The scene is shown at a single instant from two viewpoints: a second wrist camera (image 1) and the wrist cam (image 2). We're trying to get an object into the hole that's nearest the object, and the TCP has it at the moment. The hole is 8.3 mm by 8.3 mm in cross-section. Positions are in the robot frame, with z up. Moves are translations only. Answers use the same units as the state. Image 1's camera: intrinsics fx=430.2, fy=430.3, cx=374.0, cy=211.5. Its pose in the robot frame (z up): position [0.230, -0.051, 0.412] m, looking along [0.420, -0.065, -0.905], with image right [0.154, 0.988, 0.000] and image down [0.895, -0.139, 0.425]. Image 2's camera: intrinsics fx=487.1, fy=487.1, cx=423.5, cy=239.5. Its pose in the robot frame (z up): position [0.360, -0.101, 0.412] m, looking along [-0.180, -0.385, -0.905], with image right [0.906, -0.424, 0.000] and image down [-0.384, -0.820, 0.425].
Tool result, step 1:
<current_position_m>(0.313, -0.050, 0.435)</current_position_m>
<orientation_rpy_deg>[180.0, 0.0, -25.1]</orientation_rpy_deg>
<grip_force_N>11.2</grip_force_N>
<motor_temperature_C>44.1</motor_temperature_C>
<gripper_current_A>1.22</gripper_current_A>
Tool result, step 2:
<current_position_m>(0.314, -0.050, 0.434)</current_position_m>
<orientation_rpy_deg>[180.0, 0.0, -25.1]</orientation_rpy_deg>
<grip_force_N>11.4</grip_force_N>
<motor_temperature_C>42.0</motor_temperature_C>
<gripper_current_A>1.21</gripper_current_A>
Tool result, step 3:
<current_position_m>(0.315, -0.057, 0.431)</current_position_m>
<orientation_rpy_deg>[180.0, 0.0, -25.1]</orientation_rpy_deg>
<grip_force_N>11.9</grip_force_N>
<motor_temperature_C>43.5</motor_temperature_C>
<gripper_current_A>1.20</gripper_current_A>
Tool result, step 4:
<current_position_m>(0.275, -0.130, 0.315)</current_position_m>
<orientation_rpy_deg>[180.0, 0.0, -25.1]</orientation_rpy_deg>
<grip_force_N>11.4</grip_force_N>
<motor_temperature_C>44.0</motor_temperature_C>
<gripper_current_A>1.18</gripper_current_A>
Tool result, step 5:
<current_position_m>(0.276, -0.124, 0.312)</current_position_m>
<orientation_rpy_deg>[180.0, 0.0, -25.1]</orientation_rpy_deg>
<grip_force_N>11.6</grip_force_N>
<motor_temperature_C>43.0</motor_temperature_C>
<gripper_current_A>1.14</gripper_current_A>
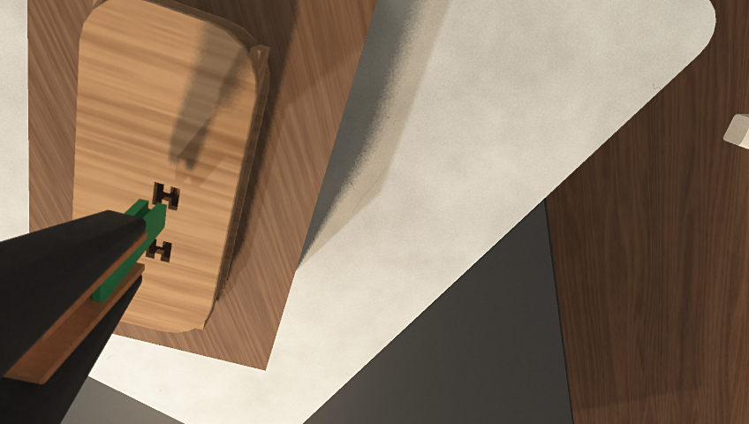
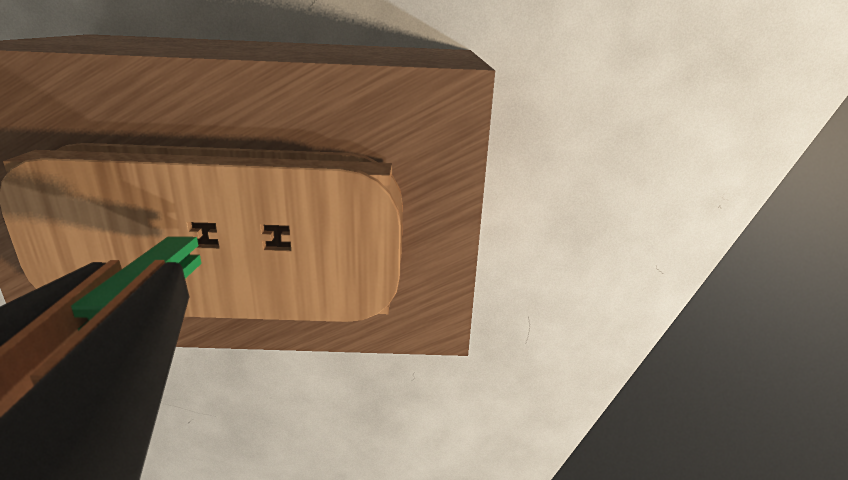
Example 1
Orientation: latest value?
[180.0, 0.0, -25.1]

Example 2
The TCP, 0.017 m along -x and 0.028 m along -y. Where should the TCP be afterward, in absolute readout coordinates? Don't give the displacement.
(0.259, -0.152, 0.312)

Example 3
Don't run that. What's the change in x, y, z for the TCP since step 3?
(-0.039, -0.067, -0.119)
